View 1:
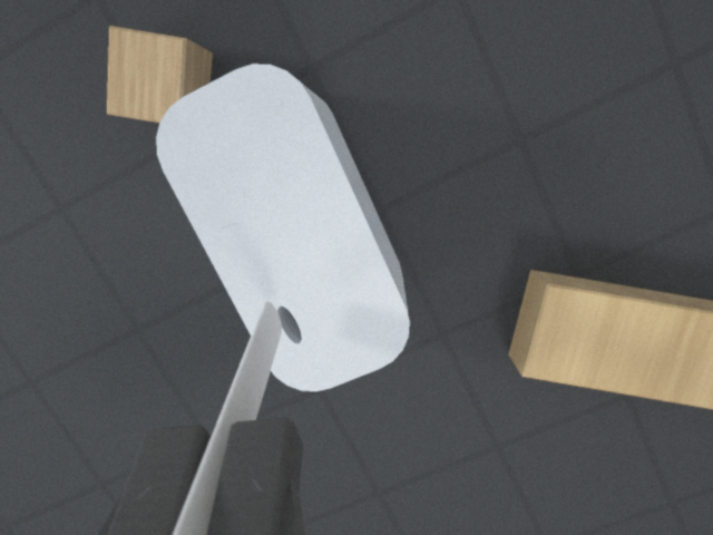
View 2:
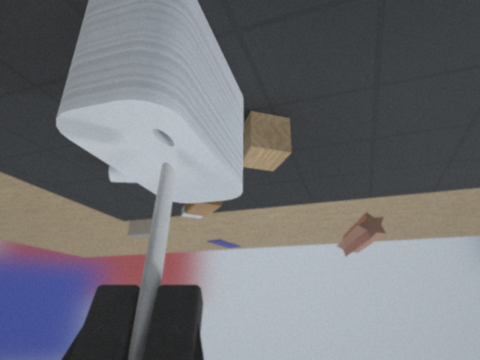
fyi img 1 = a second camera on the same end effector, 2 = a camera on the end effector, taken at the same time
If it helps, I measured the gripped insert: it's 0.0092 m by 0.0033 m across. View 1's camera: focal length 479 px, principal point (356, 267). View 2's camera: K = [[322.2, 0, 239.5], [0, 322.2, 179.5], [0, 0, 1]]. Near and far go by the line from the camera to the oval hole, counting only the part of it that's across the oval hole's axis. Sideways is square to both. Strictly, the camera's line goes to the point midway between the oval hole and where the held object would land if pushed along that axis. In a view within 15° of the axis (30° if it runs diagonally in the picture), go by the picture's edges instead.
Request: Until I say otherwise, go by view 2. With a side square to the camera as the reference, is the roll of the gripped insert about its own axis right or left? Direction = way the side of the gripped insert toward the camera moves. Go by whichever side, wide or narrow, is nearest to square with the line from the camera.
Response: Left
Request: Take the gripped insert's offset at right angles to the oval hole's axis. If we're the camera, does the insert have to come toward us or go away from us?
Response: toward us
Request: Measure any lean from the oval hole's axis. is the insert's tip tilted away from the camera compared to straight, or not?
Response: yes
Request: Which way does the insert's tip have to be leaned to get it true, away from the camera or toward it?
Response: Toward
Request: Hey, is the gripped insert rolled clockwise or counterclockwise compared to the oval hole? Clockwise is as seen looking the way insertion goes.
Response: Clockwise
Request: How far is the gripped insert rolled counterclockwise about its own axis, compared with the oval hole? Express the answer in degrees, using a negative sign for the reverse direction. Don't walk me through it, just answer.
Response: -17
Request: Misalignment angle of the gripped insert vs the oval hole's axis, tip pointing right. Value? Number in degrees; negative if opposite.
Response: 2
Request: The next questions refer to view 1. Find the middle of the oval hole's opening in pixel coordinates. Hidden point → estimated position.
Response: (289, 325)
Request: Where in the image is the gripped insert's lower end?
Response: (272, 320)
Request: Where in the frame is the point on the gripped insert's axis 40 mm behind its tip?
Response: (208, 505)
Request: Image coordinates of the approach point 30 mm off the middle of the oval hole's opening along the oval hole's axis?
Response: (253, 394)
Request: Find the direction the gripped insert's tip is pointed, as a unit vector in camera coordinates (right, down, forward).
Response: [0.04, -0.47, 0.88]
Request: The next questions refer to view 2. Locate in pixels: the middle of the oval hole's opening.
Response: (163, 138)
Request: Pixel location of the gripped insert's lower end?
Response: (168, 173)
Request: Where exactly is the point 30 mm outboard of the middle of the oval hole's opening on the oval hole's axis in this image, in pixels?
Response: (149, 255)
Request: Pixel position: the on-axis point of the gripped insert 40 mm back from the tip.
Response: (142, 342)
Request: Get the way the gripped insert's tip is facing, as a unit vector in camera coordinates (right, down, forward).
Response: [-0.01, -0.80, 0.60]
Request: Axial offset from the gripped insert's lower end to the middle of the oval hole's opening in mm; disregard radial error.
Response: 8 mm
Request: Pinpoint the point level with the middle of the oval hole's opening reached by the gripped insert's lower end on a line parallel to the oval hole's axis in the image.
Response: (171, 145)
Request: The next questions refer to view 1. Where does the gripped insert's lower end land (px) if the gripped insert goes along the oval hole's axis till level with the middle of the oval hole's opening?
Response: (280, 307)
